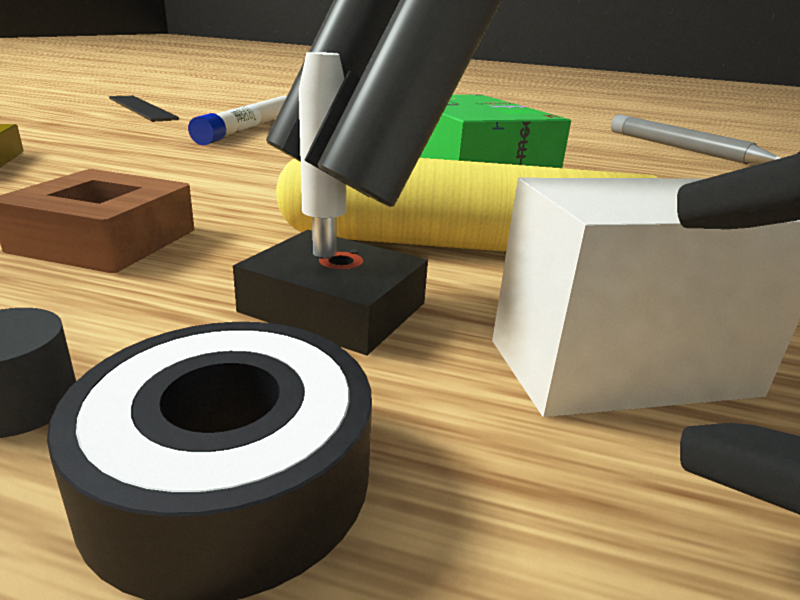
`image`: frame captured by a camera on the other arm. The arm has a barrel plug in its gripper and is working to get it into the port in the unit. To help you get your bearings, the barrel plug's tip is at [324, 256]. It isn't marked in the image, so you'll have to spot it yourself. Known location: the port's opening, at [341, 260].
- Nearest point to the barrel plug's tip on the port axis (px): [341, 253]
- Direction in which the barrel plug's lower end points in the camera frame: [-0.05, 0.90, 0.44]
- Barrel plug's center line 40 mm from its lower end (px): [323, 73]
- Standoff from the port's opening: 1.9 mm

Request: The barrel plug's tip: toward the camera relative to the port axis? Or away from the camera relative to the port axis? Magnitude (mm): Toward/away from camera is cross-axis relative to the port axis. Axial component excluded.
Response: Toward, 2.0 mm

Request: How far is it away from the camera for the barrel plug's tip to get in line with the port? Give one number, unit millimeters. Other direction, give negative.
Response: 2.0
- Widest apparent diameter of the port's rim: 25 px
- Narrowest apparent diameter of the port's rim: 10 px
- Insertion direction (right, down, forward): [-0.06, 0.89, 0.45]
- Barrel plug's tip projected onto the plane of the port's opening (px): [324, 263]
